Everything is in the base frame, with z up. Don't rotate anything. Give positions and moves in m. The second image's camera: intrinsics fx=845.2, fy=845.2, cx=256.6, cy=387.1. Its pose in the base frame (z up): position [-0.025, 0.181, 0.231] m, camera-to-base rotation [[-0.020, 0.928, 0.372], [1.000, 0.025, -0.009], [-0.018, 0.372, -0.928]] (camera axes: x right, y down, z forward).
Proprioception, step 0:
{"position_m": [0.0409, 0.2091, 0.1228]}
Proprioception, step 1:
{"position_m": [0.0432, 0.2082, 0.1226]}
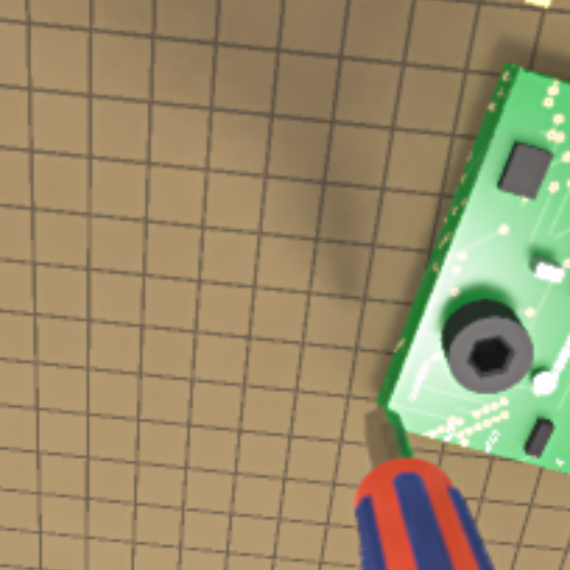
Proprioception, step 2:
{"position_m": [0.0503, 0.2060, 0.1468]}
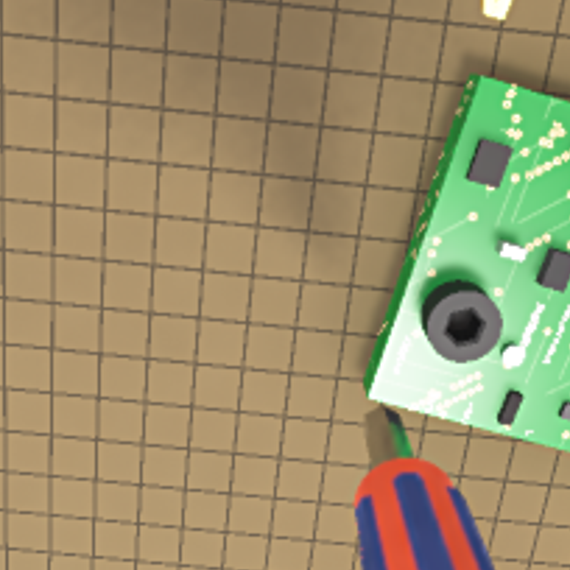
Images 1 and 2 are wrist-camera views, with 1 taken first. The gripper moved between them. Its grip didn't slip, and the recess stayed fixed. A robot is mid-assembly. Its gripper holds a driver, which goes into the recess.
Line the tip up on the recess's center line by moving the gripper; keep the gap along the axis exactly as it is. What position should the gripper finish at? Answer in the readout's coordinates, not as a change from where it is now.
[0.0411, 0.2311, 0.1468]
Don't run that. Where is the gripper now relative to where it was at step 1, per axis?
[0.0071, -0.0022, 0.0242]
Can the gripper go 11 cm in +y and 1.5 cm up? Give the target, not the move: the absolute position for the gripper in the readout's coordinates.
[0.0503, 0.3160, 0.1618]
